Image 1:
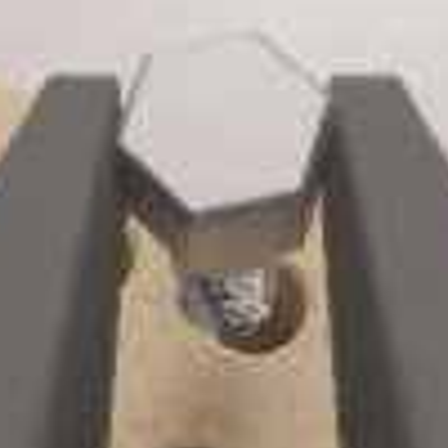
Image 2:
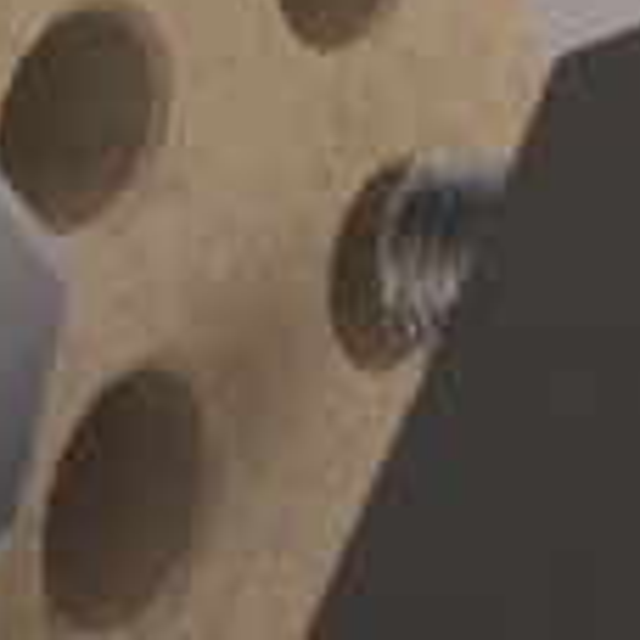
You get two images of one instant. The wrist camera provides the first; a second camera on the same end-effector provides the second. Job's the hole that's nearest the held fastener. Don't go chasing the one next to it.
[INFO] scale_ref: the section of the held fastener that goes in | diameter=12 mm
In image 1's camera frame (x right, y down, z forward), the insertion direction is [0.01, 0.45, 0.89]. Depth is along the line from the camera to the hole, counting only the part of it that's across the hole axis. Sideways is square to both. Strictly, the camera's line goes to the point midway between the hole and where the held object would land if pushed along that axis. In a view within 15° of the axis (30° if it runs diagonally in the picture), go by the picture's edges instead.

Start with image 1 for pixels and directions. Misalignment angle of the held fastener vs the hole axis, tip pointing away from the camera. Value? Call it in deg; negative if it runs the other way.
0

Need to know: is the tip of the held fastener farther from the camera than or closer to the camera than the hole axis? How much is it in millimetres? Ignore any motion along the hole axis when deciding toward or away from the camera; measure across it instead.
Closer, 1 mm

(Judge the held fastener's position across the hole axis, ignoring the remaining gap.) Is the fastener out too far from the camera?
No

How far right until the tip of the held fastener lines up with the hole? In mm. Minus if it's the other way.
4

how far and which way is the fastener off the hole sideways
4 mm left

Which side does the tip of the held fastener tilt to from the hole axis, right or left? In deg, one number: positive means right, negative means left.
0
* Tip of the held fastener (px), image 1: [224, 293]
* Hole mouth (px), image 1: [254, 303]
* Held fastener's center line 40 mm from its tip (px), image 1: [224, 129]
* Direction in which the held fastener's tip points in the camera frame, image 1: [0.00, 0.45, 0.89]
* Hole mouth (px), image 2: [397, 268]
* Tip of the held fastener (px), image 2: [429, 246]
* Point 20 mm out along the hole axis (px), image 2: [593, 291]
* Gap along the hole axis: 7 mm
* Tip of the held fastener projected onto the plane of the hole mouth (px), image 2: [369, 239]
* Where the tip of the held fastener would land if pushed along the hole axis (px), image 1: [224, 313]
